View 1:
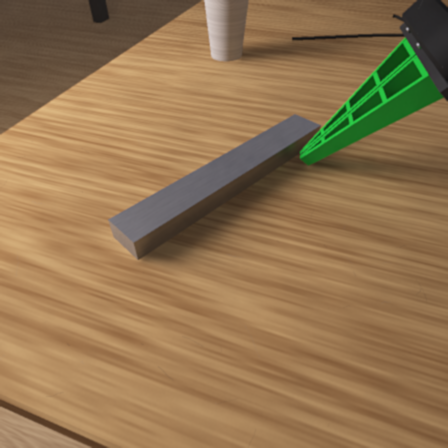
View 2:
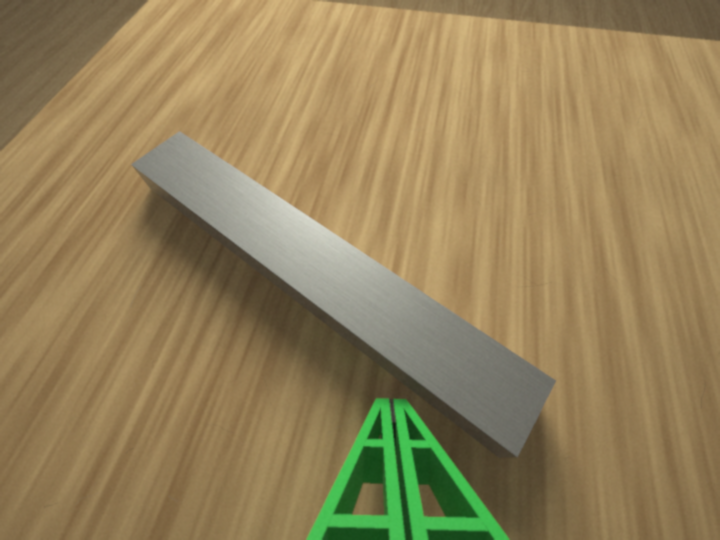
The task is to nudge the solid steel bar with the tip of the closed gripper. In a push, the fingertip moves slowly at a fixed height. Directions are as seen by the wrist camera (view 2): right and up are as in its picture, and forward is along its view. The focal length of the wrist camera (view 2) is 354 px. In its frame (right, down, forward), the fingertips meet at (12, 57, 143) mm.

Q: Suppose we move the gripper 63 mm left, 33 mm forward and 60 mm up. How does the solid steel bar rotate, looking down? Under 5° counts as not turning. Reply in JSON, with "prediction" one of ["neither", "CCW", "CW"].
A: {"prediction": "neither"}

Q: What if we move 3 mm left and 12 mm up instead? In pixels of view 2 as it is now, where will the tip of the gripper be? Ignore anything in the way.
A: (383, 380)

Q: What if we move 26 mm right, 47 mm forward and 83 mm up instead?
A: (430, 221)

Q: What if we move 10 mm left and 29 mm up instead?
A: (366, 340)
